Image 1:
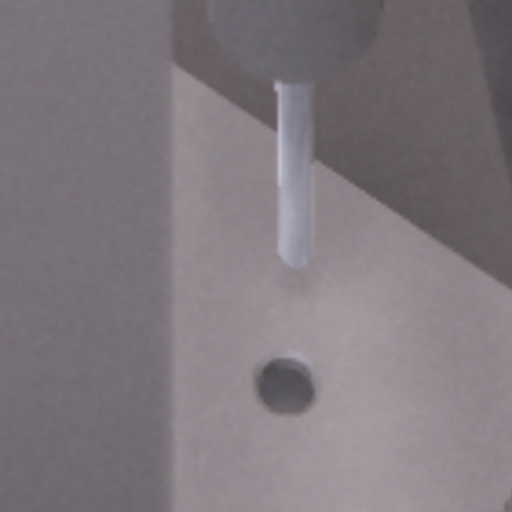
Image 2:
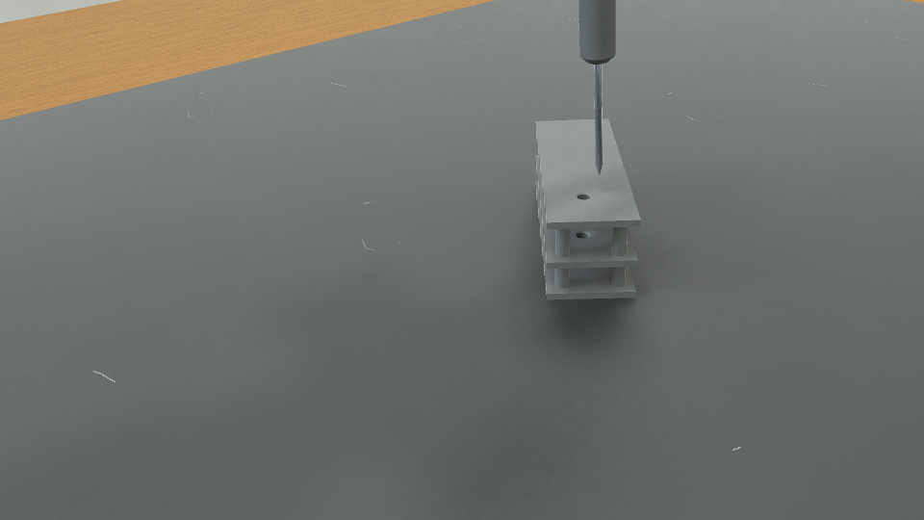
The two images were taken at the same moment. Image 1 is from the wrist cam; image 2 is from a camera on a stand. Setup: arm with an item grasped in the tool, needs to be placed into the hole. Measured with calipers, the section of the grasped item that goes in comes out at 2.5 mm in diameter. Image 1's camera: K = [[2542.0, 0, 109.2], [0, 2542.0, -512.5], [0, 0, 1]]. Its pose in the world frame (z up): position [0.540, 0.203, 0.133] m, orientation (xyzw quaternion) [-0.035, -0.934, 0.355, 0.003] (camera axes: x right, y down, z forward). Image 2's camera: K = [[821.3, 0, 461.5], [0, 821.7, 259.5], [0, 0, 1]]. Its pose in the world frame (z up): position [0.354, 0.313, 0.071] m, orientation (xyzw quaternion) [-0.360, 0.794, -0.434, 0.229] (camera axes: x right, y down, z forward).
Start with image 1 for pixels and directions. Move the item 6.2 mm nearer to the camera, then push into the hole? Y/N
No. Tilt the item's back end 2° to the right, pivoting on its bottom. Then make that move, and push it straight in.
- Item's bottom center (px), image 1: (296, 270)
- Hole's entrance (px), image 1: (286, 383)
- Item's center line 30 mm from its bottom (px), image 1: (295, 86)
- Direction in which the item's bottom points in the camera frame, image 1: [0.06, 0.64, 0.76]
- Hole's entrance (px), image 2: (583, 196)
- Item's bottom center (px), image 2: (599, 174)
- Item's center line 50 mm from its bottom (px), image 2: (597, 26)
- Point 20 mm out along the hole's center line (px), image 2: (585, 141)
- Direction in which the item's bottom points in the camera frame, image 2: [0.09, 0.86, 0.50]
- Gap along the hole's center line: 6.3 mm
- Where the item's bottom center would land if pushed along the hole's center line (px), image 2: (598, 191)
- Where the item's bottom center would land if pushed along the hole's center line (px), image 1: (293, 306)
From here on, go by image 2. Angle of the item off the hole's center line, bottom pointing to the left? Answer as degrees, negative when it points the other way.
-3
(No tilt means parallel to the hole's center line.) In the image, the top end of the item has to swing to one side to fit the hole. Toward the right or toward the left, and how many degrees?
Toward the right, 3°
